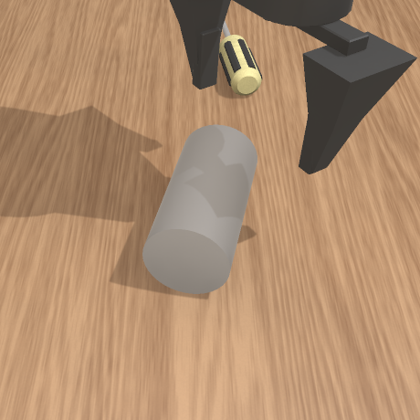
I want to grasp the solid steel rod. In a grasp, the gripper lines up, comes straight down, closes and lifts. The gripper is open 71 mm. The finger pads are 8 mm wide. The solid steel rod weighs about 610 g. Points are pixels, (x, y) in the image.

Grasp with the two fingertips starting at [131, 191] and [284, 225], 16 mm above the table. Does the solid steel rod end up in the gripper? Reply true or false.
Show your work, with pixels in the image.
Way in: clear.
The fingers overlap it by 20 mm from their tips.
Width at the pads: 36 mm
Once gripped, the pads press on it head-on.
Weight: about 610 g
Center of mass: [204, 204], 0 mm horizontally from the middle of where it's gripped
The pads can hold that.
Answer: true
